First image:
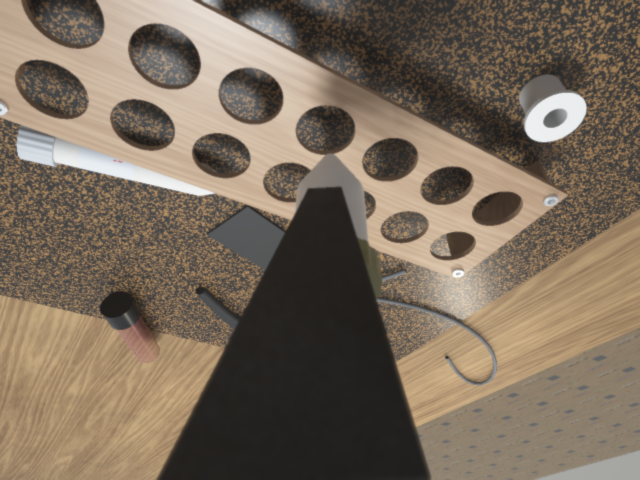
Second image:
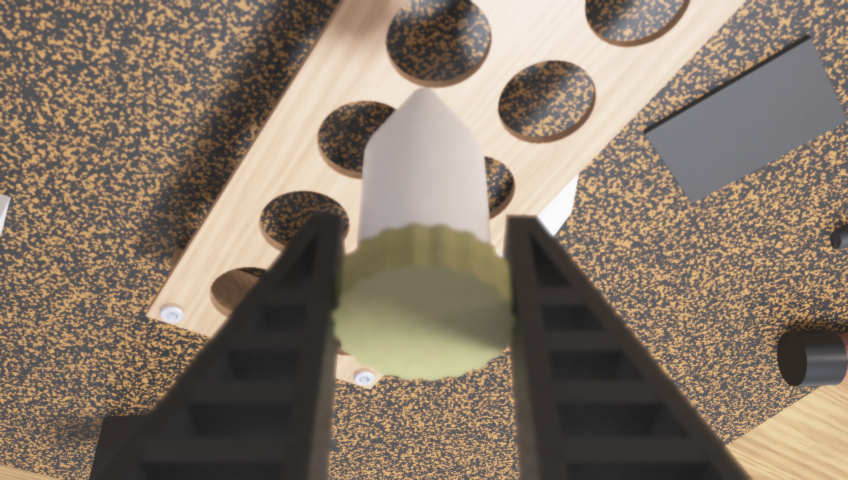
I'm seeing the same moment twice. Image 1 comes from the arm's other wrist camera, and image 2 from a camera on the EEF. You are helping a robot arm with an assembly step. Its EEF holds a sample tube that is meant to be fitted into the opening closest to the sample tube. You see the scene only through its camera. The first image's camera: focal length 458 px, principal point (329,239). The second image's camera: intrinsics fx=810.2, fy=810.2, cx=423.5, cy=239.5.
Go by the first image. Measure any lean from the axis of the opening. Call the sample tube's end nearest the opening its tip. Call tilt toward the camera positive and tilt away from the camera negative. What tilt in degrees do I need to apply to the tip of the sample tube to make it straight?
+5°
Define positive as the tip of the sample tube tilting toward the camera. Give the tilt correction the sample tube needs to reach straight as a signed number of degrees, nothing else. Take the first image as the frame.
5
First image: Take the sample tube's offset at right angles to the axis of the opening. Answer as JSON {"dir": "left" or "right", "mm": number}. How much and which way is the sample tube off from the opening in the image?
{"dir": "right", "mm": 1}
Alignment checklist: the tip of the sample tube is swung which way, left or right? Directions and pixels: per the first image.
right
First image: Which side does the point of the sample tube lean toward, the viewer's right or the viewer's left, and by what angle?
The viewer's right, 2°
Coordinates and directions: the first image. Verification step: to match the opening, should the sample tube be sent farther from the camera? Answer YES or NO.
YES
